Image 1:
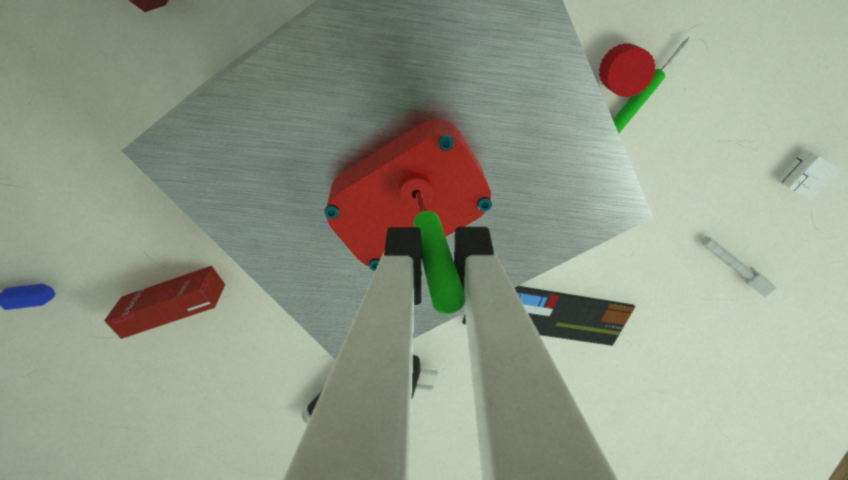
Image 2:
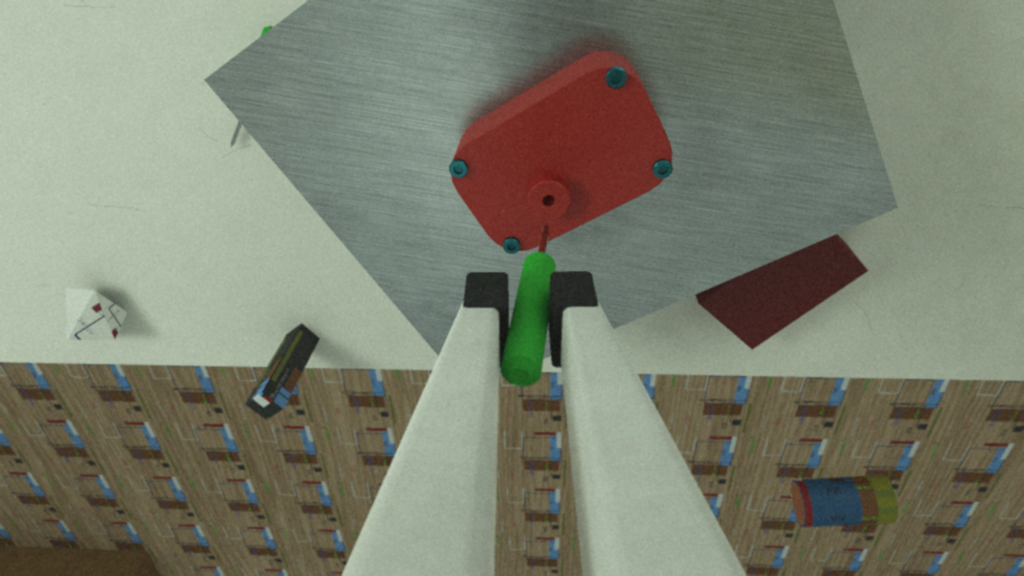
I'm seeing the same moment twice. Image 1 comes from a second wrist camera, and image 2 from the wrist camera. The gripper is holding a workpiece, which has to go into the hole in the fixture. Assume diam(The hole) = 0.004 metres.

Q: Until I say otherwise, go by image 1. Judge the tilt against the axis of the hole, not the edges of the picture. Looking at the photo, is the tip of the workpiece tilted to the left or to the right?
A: To the left.
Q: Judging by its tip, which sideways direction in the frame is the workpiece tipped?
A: Left
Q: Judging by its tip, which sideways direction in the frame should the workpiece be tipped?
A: Right
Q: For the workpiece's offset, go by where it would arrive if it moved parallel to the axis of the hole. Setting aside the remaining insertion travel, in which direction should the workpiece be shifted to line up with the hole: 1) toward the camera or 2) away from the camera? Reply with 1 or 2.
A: 2
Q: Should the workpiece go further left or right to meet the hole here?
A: left
